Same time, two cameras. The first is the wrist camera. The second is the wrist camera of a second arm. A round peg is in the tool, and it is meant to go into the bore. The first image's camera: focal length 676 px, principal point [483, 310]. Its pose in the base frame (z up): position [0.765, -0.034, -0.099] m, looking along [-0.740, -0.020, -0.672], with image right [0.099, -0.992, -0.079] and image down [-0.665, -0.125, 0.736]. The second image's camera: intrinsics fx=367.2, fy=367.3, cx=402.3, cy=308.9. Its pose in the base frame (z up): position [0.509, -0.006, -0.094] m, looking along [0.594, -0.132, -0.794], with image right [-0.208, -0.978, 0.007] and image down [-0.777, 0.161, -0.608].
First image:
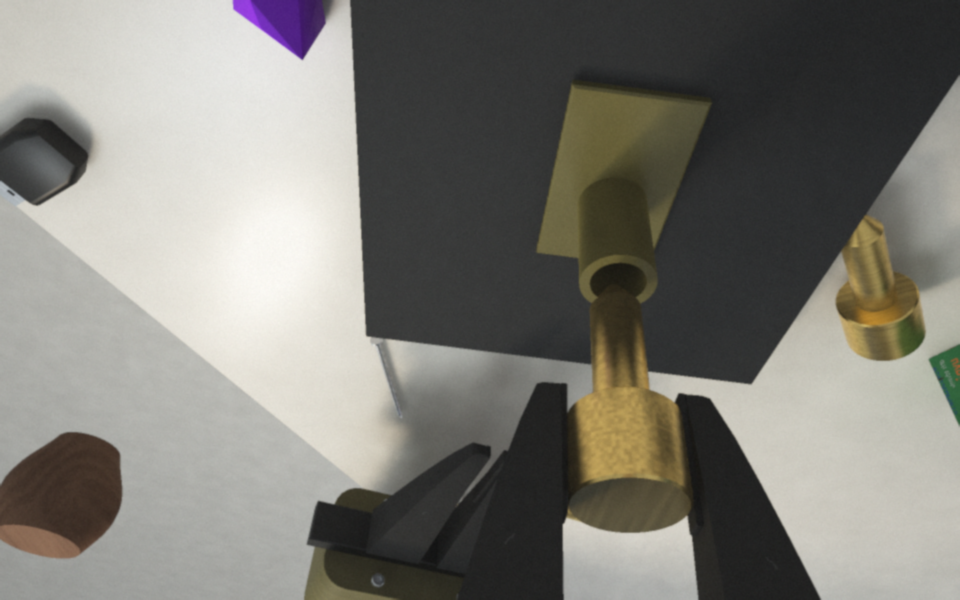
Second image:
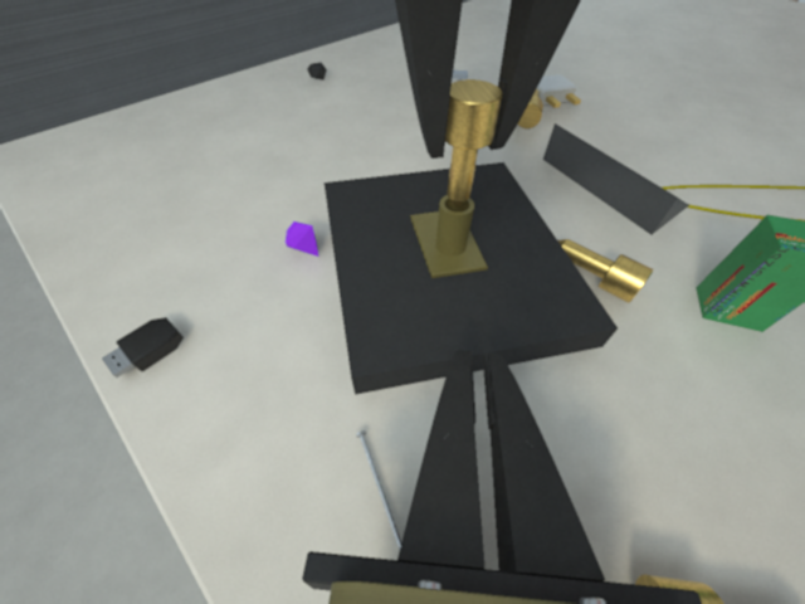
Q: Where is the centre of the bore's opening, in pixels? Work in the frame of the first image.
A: [618, 283]
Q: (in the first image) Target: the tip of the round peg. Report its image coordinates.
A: [613, 287]
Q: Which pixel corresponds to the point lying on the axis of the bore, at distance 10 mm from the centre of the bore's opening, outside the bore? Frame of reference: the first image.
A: [620, 315]
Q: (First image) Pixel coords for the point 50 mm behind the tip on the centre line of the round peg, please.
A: [627, 484]
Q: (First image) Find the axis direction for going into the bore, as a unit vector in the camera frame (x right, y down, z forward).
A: [0.08, -0.74, 0.67]
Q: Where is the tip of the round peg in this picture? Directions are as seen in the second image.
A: [456, 205]
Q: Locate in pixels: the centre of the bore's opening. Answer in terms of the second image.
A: [457, 204]
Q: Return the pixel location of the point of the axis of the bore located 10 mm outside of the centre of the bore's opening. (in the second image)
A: [459, 187]
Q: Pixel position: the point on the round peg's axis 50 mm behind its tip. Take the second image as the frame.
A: [472, 102]
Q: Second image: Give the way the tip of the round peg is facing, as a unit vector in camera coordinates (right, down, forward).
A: [-0.01, 0.61, 0.79]
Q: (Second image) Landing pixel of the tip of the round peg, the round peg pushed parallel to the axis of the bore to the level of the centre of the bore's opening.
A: [456, 206]
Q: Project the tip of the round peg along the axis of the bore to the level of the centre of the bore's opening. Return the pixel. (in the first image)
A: [613, 287]
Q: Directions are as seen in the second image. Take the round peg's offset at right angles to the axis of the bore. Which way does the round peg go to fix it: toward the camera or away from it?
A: Away from the camera, 1.7 mm.
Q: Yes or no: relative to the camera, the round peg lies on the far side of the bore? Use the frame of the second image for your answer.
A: No
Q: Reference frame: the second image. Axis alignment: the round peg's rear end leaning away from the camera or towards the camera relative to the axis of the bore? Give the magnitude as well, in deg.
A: 0°
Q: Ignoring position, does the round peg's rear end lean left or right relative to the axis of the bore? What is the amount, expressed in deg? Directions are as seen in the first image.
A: 0°
